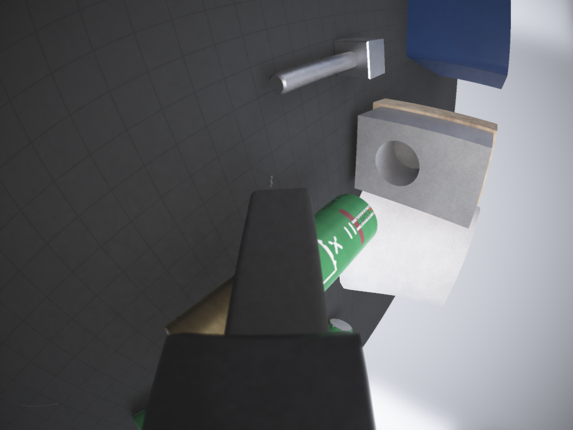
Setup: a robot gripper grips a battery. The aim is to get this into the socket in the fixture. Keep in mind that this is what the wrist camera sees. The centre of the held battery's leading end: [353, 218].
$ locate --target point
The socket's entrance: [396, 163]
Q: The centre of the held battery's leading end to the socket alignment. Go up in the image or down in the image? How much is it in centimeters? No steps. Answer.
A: Up, 0.61 cm
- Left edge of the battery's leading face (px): [330, 207]
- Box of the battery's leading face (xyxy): [330, 193, 378, 241]
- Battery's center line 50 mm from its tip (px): [240, 320]
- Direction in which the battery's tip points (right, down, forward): [0.65, -0.46, 0.60]
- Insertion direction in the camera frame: [0.65, -0.46, 0.60]
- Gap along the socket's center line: 3.84 cm
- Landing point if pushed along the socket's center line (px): [395, 177]
